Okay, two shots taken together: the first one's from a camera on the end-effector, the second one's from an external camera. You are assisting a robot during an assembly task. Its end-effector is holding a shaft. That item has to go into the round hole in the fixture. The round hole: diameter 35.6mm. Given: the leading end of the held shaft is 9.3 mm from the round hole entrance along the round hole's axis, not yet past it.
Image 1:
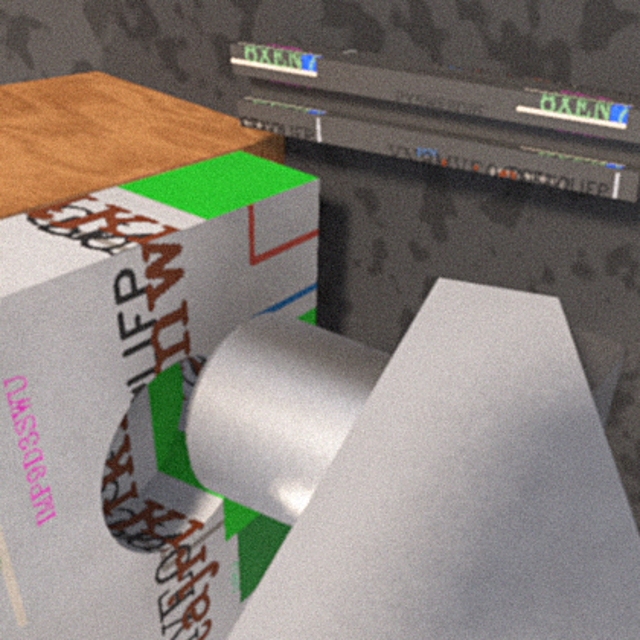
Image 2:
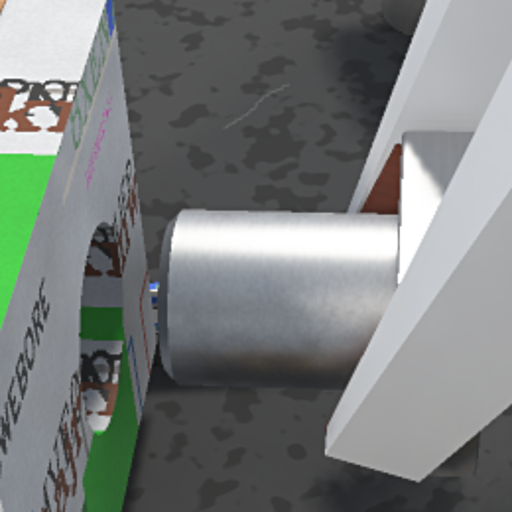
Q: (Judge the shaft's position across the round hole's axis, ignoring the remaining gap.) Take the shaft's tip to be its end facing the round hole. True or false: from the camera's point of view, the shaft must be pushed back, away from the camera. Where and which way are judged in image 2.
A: False
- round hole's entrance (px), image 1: (183, 455)
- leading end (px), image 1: (243, 400)
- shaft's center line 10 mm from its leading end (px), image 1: (297, 422)
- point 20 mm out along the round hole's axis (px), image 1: (285, 499)
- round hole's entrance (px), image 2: (102, 328)
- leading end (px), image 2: (170, 297)
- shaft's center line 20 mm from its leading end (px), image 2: (284, 300)
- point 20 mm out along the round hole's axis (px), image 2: (221, 332)
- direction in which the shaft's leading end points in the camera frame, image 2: [-0.99, -0.03, 0.10]
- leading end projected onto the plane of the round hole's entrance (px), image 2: (117, 295)
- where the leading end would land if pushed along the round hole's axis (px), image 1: (194, 380)
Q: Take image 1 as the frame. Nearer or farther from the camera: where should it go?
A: farther
